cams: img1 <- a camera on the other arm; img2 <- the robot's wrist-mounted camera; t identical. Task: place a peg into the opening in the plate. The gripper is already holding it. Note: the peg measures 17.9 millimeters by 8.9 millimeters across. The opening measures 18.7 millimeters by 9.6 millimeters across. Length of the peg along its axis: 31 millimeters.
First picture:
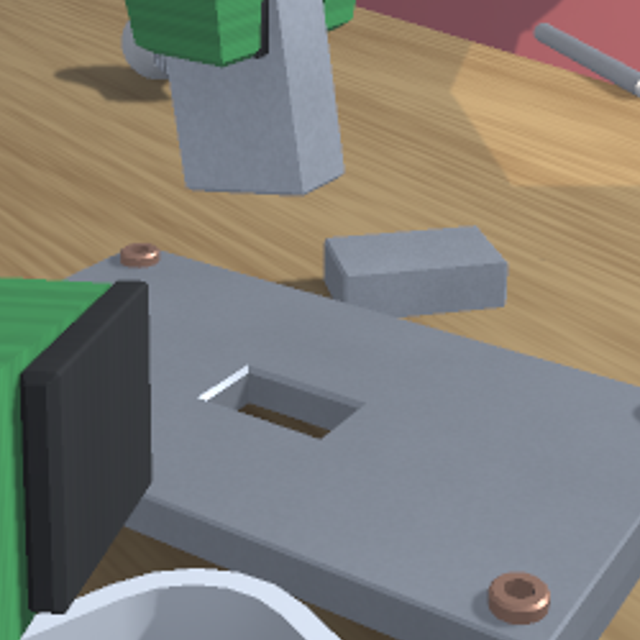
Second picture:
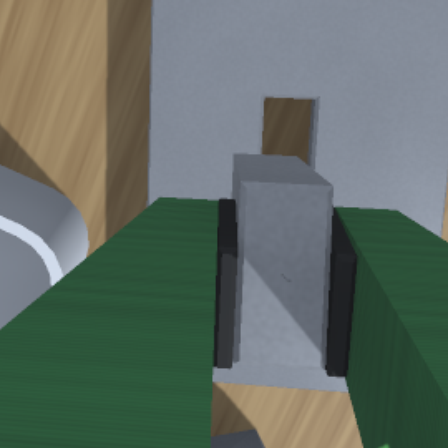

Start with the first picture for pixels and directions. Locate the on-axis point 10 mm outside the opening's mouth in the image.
x=282, y=333

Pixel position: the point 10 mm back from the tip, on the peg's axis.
x=254, y=106

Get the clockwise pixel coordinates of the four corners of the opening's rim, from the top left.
x=205, y=396, x=248, y=368, x=359, y=404, x=319, y=435

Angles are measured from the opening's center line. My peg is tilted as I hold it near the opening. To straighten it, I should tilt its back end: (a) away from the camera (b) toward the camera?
b

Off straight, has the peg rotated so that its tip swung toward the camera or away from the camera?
Toward the camera

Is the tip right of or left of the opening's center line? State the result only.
left

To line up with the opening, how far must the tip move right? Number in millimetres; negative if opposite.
+2.1

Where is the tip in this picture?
x=265, y=184

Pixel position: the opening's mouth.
x=282, y=400

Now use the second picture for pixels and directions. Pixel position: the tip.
x=262, y=216

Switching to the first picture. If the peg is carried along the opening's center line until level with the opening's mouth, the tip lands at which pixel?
x=266, y=425

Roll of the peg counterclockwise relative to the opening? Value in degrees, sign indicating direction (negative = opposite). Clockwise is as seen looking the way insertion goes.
0

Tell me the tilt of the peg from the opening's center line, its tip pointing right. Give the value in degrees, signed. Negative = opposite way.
+8

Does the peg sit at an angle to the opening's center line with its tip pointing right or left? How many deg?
8° right

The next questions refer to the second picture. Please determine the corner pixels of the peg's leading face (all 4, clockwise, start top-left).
x=237, y=157, x=291, y=159, x=286, y=276, x=232, y=272

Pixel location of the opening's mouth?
x=287, y=146

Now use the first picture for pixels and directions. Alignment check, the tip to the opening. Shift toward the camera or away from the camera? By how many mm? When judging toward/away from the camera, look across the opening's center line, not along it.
6.5 mm away

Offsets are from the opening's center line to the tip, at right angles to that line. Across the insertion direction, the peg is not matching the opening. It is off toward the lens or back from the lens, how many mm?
Toward the lens, 6.5 mm.

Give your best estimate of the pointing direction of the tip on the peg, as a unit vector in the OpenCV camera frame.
[0.11, 0.97, 0.20]

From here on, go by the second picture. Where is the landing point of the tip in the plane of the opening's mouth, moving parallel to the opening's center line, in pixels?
x=252, y=155

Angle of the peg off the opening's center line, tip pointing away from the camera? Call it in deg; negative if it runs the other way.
+9

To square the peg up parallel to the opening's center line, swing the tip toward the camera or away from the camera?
toward
